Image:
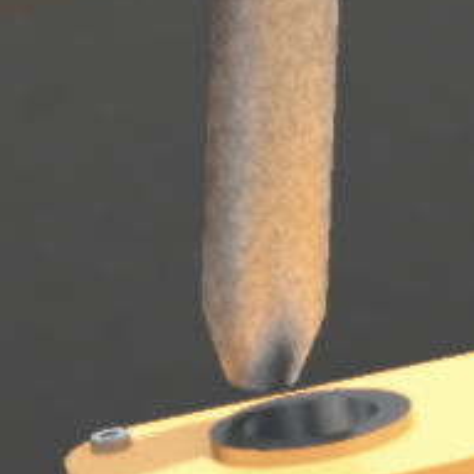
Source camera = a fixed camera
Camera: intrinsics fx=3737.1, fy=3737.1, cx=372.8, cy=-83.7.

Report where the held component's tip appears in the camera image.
(261, 374)

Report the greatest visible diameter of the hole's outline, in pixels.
135

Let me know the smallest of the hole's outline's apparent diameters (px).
37

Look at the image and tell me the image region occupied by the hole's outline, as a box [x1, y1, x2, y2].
[244, 397, 377, 439]

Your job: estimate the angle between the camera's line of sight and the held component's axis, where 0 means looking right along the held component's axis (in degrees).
64

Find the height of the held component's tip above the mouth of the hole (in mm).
3.4

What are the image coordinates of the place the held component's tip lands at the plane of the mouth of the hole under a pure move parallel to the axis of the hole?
(266, 407)

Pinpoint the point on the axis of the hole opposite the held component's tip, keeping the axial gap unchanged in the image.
(305, 385)

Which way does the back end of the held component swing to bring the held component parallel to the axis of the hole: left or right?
Left

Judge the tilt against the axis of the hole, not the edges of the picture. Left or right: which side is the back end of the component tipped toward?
Right

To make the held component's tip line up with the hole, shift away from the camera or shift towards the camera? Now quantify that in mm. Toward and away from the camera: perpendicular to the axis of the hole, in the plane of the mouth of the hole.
6.9 mm towards

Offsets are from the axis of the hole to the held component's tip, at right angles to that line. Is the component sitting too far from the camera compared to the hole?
Yes

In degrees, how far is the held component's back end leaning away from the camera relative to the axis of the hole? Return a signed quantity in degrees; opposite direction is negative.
-12

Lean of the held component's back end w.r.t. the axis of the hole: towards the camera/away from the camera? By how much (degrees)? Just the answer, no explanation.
12 degrees towards

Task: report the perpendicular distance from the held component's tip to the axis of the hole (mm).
8.1
